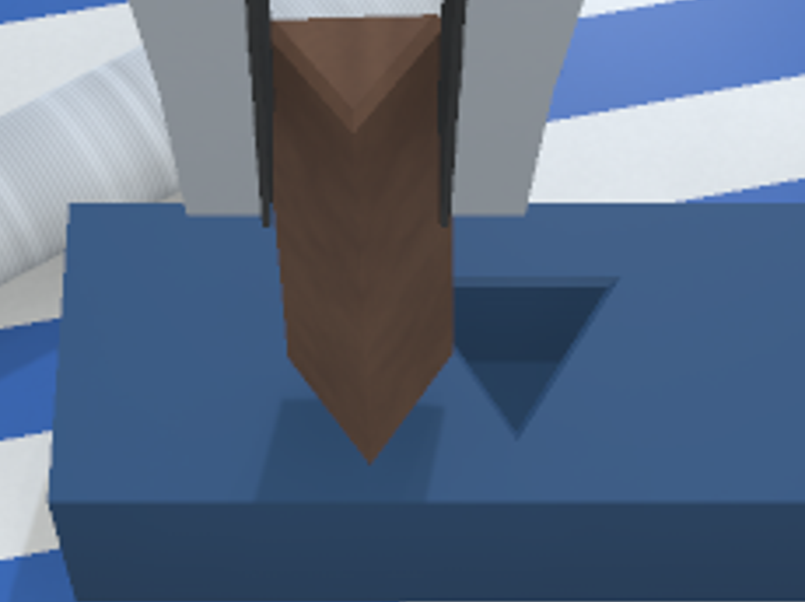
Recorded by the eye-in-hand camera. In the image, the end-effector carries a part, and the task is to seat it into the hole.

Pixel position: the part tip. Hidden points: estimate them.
(370, 397)

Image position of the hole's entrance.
(513, 329)

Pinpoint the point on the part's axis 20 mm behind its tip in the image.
(360, 200)

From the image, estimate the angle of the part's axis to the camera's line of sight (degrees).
42.3

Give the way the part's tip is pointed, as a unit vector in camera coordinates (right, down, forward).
[0.04, 0.57, 0.82]

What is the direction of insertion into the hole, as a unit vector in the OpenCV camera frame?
[0.00, 0.41, 0.91]

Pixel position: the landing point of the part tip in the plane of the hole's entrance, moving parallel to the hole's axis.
(370, 410)

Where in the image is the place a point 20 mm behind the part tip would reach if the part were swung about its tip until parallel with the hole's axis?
(372, 240)

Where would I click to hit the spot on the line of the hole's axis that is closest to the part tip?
(514, 316)

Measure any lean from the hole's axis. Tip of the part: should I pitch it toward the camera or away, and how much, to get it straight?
Away, 10.0°

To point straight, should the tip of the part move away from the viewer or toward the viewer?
away

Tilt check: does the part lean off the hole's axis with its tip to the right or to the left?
Right

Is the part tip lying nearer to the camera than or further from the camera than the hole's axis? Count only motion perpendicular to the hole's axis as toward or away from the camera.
Nearer

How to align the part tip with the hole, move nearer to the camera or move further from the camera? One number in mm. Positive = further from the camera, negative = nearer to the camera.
+8.4
